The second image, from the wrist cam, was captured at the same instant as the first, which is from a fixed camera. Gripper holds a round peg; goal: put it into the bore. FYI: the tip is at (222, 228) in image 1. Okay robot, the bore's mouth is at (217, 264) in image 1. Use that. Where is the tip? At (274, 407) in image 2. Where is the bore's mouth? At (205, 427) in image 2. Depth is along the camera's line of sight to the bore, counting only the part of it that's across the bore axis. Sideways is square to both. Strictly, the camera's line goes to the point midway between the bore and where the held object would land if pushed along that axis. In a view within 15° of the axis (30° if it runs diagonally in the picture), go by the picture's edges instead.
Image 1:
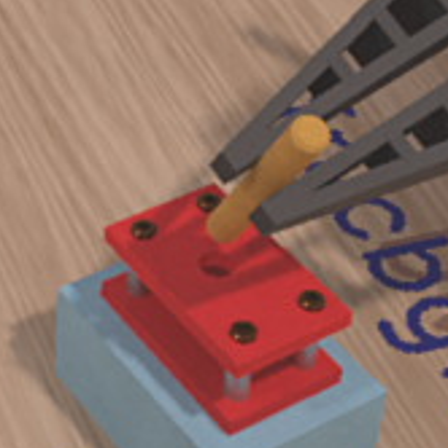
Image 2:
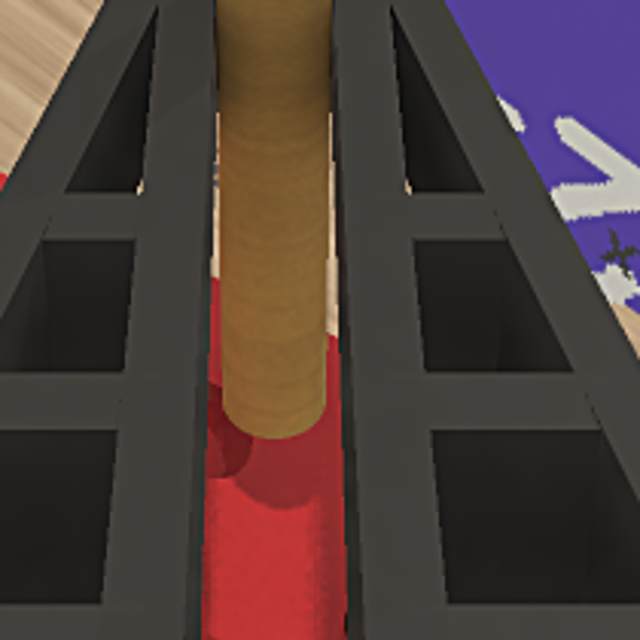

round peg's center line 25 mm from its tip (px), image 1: (263, 183)
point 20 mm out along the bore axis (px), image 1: (226, 184)
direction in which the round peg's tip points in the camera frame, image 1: [-0.18, 0.42, 0.89]
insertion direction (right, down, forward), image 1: [-0.01, 0.82, 0.58]
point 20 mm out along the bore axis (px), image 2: (354, 270)
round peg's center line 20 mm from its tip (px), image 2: (274, 171)
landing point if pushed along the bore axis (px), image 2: (222, 459)
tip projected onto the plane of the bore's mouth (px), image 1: (219, 255)
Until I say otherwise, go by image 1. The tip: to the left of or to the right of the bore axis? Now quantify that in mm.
0.2 mm right
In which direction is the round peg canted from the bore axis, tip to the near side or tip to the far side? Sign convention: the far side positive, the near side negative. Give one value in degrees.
27
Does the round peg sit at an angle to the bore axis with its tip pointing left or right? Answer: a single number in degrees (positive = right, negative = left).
-15
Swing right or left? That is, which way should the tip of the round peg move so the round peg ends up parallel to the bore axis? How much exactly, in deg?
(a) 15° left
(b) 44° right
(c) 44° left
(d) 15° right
d
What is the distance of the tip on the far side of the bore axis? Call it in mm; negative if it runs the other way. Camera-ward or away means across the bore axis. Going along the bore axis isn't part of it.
2.4
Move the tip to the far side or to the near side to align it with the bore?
near side
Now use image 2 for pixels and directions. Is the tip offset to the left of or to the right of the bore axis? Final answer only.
right
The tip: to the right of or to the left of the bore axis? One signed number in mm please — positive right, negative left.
2.3
